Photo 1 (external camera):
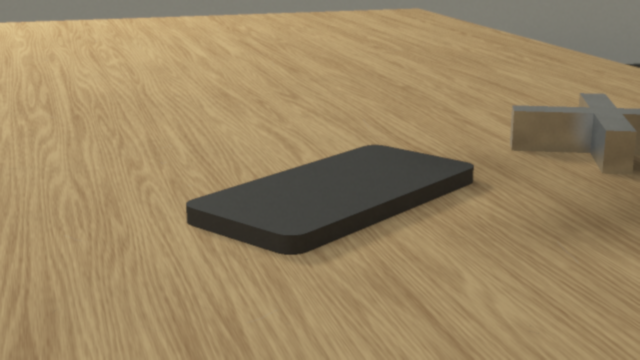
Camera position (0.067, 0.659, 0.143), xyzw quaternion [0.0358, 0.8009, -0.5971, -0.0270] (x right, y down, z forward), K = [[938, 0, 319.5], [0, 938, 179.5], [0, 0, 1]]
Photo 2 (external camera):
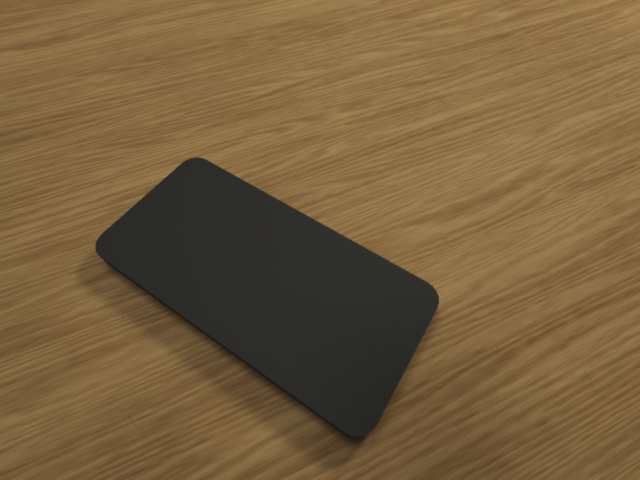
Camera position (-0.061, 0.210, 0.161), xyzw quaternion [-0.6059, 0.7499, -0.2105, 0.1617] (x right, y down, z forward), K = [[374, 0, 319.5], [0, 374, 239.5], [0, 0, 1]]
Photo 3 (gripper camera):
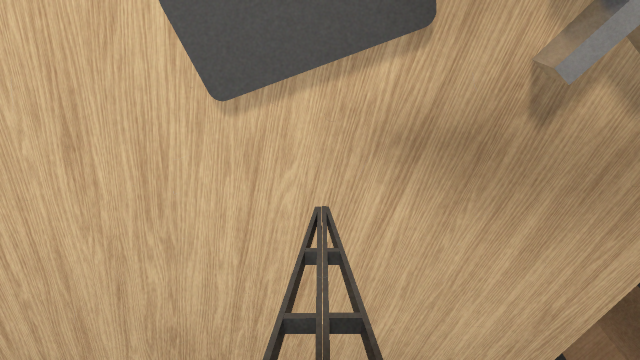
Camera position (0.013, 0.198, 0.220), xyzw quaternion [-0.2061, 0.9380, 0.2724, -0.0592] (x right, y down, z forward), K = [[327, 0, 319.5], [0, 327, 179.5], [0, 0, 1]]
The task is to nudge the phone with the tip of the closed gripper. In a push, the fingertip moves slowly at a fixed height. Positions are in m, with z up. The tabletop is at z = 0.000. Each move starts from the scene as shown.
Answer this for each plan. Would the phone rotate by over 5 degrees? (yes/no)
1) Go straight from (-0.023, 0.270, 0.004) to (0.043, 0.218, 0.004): yes
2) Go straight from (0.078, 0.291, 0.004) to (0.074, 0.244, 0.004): yes
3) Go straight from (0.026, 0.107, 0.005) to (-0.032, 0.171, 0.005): yes
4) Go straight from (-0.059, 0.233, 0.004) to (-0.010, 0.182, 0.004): yes
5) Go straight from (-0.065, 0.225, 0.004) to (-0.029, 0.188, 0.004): yes
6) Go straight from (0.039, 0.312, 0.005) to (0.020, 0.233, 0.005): yes
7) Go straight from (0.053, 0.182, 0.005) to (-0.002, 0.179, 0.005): yes
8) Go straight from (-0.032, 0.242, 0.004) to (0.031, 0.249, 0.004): yes
